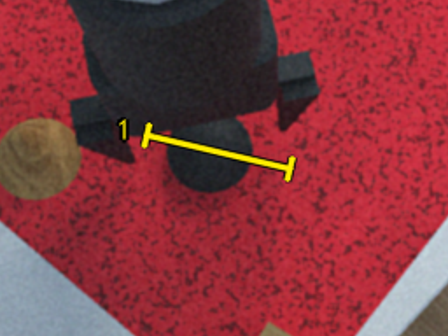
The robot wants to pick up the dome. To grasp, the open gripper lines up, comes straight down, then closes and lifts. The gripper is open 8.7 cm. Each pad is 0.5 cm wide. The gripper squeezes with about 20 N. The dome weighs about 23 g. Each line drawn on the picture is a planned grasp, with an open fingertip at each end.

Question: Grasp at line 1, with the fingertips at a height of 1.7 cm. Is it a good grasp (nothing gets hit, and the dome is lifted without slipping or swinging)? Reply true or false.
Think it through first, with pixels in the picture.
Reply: Open fingertips: (146, 135) and (289, 168)
Way in: clear.
The fingers overlap it by 0.9 cm from their tips.
They meet a corner or a slope.
That's too steep for friction to hold.
Answer: false
